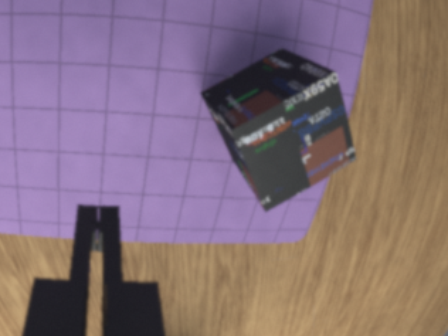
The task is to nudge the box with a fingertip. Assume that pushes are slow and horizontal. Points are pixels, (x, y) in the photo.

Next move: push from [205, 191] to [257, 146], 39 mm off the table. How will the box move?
It slides along with almost no turn.
